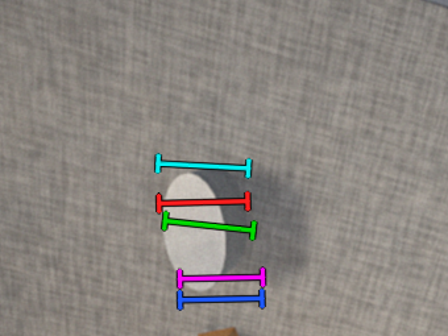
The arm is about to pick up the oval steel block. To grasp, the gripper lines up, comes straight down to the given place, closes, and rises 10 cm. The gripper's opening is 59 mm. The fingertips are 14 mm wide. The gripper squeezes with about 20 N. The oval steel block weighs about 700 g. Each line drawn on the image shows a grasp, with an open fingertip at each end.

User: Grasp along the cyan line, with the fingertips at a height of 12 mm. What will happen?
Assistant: It slips out as the fingers close.
